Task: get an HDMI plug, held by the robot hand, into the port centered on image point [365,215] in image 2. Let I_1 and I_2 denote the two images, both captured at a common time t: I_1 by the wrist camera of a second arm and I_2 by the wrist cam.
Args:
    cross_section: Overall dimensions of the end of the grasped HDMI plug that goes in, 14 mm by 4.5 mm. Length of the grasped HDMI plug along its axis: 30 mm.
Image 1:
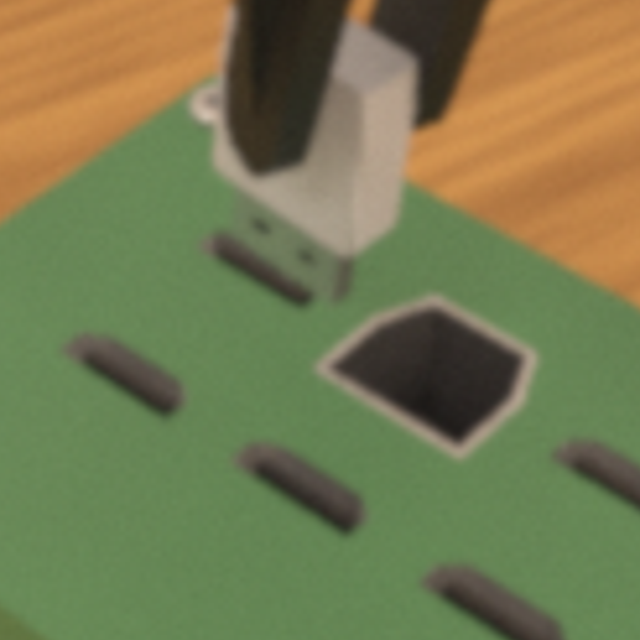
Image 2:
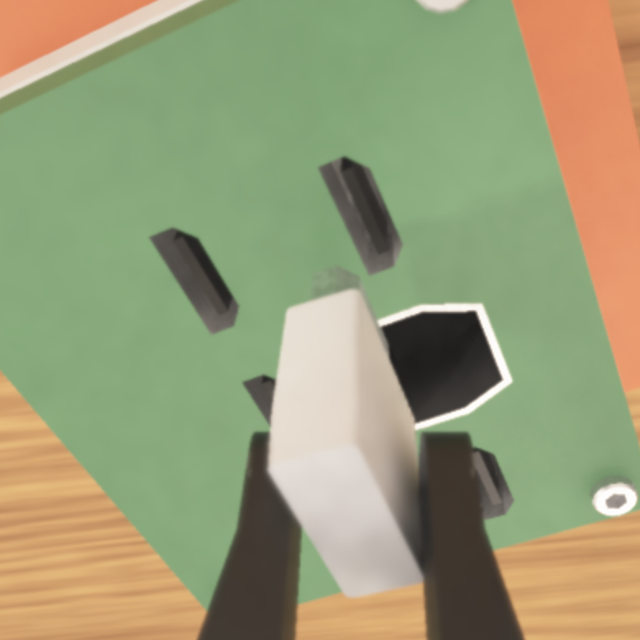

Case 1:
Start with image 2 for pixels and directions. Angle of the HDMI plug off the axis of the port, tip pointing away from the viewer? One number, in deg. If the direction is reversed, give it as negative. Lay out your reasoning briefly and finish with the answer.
If it were straight, the HDMI plug would be seen about 32° from end-on
It's seen about 35° from end-on
Its rear end leans 35 - 32 = 3° away from the viewer, so its tip points toward the viewer
Final answer: -3
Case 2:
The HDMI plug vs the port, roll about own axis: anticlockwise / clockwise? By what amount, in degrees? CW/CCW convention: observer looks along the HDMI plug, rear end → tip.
3° clockwise
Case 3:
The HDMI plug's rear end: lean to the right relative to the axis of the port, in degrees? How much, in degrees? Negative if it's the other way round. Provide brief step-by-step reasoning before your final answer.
Tip at (355, 316)
20 mm back along its center line: (352, 442)
If it were straight, that would be at (354, 434)
The difference has a component of 1.6 px to the left
At about 11.13 px/mm, that's 1.6 / 11.13 = 0.1 mm
Its rear end leans asin(0.1 / 20) = 0° that way
Final answer: 0
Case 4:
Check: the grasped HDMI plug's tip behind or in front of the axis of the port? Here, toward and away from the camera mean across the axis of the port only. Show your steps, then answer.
Image 2: tip at (355, 316), port at (365, 215)
Image 1: tip at (295, 261), port at (263, 265)
Let g be the gap along the axis, d the offset away from image 2's camera, and s the offset to the right in image 2
s ≈ -1.2 mm
In image 2 it looks 11.0 mm out along the axis: 0.41 g + 0.91 d + 0.02 s = 11.0
In image 1 it looks 0.7 mm out along the axis: 0.74 g - 0.58 d + 0.34 s = 0.7
Solving: g = 8.1 mm, d = 8.5 mm
Final answer: Behind
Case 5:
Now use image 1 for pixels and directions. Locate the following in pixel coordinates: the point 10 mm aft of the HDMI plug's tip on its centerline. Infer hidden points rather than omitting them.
(303, 189)
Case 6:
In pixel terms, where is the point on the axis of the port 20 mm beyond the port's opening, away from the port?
(273, 119)
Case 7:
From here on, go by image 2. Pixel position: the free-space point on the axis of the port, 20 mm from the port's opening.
(367, 306)
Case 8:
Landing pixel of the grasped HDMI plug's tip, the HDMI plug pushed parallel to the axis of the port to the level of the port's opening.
(355, 280)
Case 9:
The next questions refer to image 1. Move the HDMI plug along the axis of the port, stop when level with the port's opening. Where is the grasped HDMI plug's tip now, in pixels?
(290, 318)
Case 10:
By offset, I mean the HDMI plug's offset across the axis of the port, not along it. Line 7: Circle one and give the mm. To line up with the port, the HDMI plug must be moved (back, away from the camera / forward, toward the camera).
Back, away from the camera, 7.8 mm
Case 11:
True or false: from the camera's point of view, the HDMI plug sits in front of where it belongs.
True
